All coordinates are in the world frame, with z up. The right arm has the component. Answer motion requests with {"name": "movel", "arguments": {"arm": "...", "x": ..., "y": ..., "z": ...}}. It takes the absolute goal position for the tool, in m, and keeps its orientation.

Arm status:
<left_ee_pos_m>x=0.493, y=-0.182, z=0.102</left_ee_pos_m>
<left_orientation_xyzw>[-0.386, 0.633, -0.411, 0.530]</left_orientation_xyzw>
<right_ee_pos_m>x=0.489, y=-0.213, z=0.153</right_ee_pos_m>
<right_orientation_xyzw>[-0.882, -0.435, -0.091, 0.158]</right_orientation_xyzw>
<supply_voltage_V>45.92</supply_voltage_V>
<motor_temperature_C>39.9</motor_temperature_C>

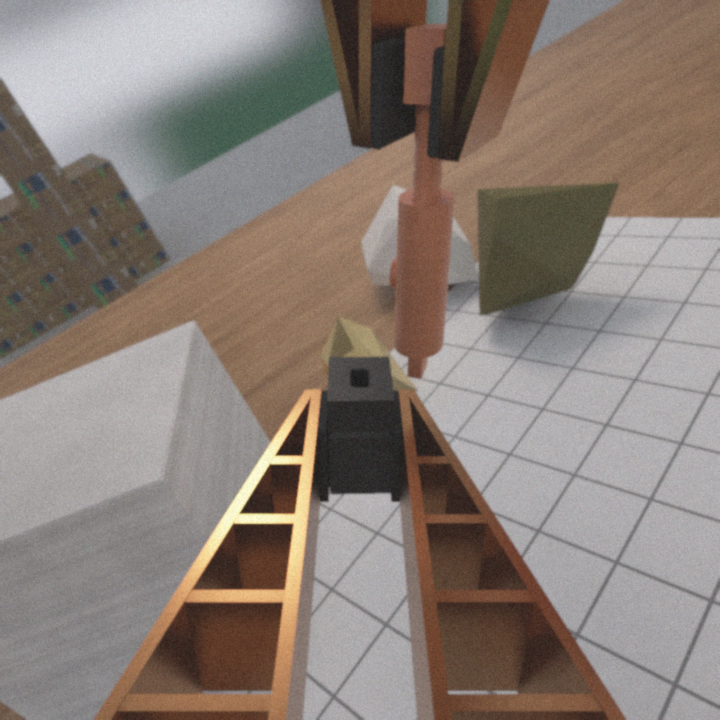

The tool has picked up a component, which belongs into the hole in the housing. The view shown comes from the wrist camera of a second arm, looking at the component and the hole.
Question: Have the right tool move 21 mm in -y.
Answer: {"name": "movel", "arguments": {"arm": "right", "x": 0.489, "y": -0.234, "z": 0.153}}
